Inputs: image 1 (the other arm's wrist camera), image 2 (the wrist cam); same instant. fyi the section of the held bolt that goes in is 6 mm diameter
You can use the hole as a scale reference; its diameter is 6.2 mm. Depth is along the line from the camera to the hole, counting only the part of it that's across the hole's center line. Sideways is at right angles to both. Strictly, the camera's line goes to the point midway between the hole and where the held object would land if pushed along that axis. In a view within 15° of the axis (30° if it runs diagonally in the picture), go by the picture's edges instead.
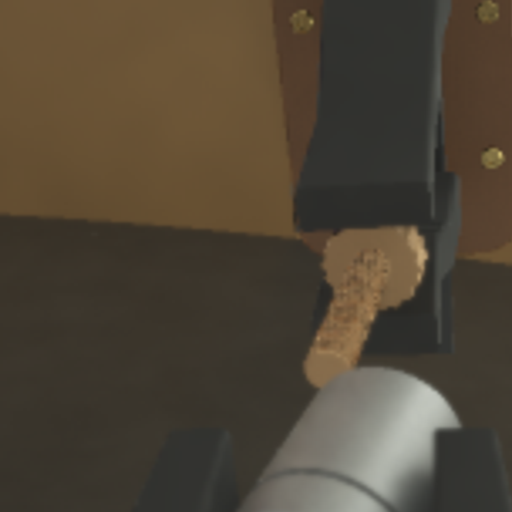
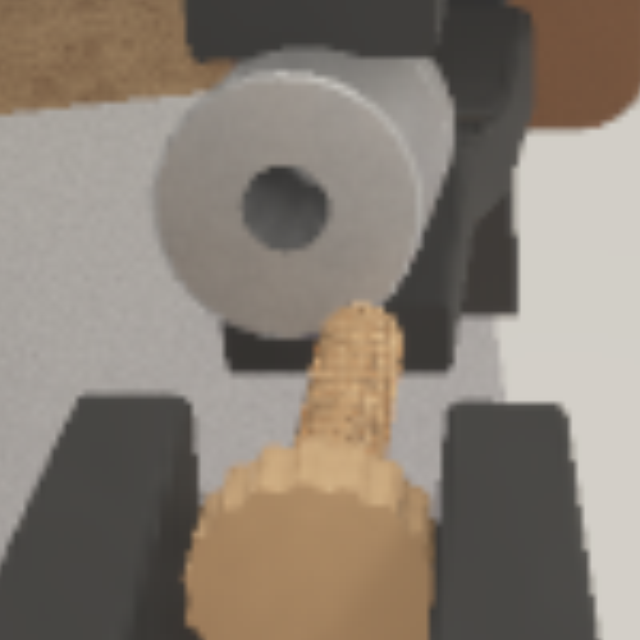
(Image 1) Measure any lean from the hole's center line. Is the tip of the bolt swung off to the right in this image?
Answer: Yes.
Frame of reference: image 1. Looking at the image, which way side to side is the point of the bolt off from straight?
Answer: Right
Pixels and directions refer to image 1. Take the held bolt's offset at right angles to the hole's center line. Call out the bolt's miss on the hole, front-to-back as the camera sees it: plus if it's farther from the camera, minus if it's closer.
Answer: -0.7 mm
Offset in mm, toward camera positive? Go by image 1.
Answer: 0.7 mm
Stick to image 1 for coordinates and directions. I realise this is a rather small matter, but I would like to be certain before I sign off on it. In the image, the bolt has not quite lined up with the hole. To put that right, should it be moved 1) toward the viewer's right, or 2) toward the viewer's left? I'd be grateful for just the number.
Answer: 1
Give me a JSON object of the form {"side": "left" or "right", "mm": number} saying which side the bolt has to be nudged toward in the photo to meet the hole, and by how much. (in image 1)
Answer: {"side": "right", "mm": 10.2}
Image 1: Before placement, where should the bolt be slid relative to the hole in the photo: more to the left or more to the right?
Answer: It should be slid more to the right.
